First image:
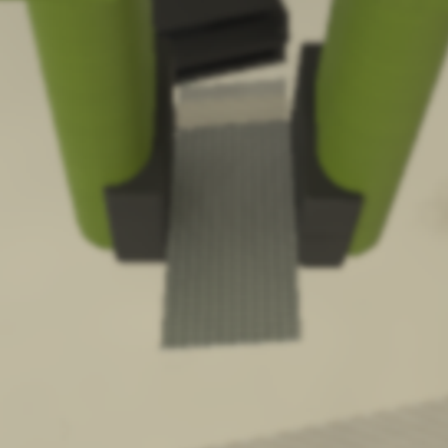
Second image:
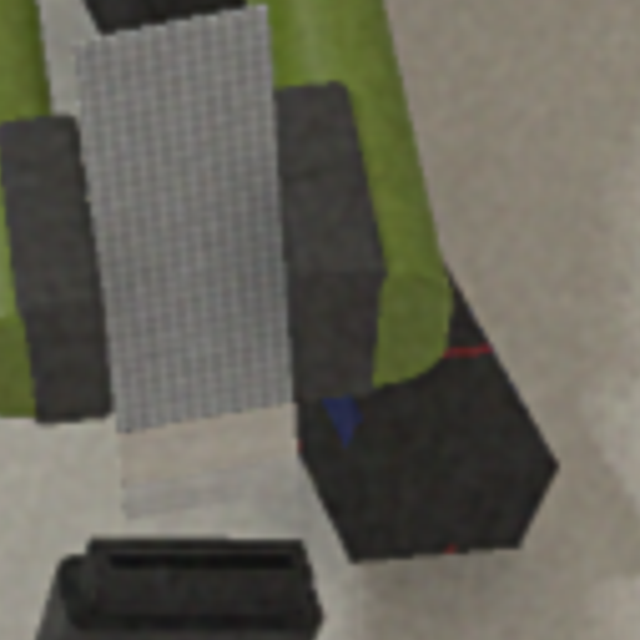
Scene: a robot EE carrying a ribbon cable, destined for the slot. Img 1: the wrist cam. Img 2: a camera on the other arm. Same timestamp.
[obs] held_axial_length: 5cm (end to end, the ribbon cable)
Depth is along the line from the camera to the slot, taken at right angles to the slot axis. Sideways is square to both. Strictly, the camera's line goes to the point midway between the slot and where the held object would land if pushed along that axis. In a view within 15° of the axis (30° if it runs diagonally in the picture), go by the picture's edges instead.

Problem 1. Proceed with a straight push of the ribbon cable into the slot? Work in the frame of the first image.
No. Swing the ribbon cable's tail end 11.3° right and 13.7° farther from the camera, pivoting on its tip. Move the ribbon cable 0.16 cm farther from the camera. Then push it straight in.
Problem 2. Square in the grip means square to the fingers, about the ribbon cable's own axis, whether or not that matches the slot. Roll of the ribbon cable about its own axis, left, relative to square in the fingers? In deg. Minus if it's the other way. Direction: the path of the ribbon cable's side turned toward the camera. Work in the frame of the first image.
7.5
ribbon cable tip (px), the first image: (232, 83)
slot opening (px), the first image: (222, 64)
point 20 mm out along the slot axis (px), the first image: (258, 161)
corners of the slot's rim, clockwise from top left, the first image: (168, 72), (276, 49), (276, 56), (169, 80)
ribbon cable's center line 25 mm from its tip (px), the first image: (231, 195)
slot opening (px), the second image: (201, 559)
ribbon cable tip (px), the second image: (212, 503)
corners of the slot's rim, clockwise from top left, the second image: (109, 552), (288, 552), (292, 566), (113, 566)
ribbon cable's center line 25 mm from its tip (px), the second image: (192, 279)
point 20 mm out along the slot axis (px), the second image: (253, 413)
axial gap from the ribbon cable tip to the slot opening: 0.60 cm
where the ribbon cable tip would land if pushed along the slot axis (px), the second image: (197, 545)
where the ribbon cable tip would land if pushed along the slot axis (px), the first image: (222, 56)
